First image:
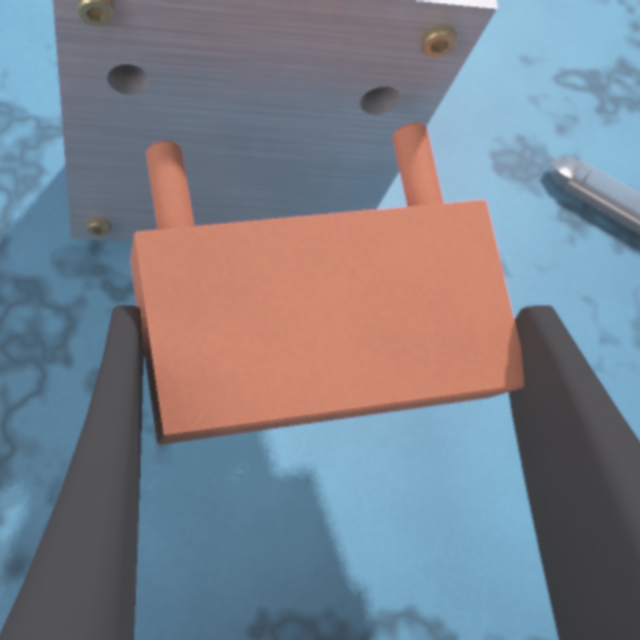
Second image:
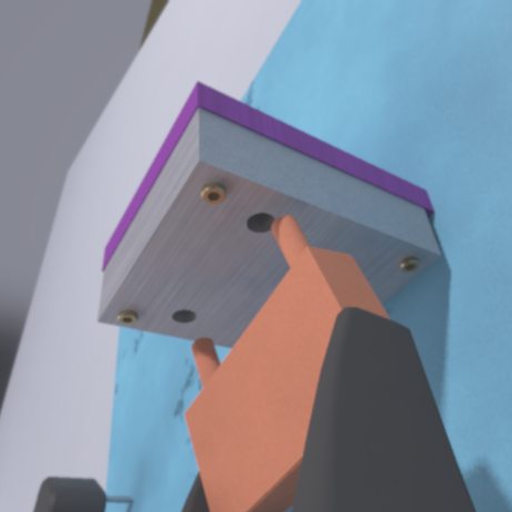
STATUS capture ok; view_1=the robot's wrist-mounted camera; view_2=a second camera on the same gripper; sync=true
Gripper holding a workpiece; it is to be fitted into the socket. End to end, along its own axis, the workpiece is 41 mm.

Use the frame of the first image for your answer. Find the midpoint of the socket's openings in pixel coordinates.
(256, 90)
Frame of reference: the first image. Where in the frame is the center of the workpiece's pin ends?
(289, 138)
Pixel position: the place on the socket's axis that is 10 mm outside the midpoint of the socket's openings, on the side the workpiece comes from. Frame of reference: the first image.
(258, 146)
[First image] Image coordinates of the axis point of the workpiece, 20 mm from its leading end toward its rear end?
(314, 268)
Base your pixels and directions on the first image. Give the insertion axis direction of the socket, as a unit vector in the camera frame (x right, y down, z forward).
[0.00, -0.93, 0.36]
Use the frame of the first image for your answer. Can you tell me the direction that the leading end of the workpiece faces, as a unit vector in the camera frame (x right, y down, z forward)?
[-0.15, -0.97, 0.17]
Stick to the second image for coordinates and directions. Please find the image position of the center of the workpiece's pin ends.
(238, 287)
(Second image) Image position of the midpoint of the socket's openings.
(219, 274)
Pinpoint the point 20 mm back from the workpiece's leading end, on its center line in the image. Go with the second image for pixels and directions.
(269, 364)
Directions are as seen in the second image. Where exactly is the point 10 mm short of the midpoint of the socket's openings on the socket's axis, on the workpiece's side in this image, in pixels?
(220, 311)
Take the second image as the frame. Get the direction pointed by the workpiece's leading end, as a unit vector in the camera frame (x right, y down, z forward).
[-0.38, -0.71, 0.60]
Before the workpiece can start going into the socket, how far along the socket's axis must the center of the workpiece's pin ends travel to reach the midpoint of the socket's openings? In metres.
0.007 m
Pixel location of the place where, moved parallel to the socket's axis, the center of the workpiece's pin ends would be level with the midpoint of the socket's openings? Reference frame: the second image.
(237, 263)
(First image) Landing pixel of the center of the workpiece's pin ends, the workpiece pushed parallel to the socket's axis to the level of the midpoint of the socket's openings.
(287, 102)
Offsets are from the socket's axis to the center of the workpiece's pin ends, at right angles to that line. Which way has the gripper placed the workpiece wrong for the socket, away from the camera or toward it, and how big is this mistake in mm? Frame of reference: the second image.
Toward the camera, 3 mm.
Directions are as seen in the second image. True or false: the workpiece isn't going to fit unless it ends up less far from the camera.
False
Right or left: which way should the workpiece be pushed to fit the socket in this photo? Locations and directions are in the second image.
It should be pushed to the left.
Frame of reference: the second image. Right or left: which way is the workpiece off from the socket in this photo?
It's off to the right.
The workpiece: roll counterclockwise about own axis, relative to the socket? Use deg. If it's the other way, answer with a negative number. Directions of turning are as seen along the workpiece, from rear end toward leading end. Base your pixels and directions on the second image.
-1
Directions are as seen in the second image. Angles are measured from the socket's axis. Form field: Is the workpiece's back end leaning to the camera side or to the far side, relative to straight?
The back end leans 4° to the camera side.
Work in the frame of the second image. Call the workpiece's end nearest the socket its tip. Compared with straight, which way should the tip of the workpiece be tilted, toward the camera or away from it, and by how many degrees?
Toward the camera, 4°
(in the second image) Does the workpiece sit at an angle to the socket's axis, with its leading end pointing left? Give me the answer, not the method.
Yes
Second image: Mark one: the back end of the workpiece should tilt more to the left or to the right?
left
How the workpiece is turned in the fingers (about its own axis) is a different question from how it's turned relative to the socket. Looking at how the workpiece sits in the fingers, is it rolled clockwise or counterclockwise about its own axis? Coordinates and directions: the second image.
Clockwise
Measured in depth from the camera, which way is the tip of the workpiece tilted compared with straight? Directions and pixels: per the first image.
Toward the camera
